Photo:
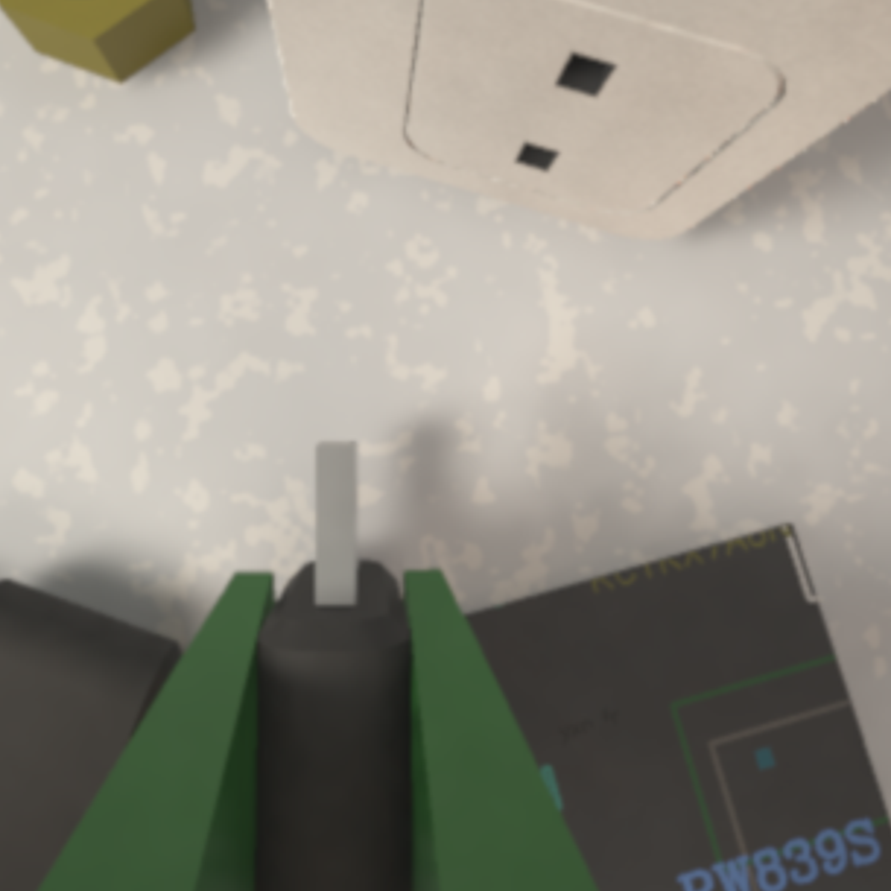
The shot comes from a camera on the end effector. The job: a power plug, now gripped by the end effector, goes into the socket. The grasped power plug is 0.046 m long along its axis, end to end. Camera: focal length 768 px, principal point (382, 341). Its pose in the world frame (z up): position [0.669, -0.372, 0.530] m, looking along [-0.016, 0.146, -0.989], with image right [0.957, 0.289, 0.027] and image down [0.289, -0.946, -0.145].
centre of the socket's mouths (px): (557, 121)
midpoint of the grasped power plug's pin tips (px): (339, 441)
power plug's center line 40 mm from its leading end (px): (339, 796)
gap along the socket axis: 42.8 mm
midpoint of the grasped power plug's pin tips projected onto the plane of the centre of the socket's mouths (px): (438, 120)
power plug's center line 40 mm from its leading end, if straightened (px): (234, 783)

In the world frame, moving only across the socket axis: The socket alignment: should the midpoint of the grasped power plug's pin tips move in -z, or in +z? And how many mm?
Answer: +z, 8.7 mm

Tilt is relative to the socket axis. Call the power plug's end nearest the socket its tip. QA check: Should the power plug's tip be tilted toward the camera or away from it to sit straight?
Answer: The tip should be tilted 2° away from the camera.

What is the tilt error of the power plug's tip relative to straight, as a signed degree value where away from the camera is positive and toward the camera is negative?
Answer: -2°

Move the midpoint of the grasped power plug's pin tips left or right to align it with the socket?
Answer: right

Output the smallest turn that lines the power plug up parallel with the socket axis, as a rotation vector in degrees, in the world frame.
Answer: [-1, 0, -17]

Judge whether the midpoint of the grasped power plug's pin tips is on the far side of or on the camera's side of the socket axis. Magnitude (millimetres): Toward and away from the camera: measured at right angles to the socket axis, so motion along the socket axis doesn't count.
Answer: far side, 8.1 mm

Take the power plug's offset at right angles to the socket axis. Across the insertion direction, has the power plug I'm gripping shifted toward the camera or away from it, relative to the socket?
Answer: It has shifted away from the camera.

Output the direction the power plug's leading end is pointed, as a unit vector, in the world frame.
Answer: [-0.29, 0.96, 0.02]

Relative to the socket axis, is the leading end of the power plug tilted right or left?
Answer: left

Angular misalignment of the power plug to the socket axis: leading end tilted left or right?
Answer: left

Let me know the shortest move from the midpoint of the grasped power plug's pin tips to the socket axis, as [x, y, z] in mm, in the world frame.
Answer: [13.7, 0.0, 8.7]
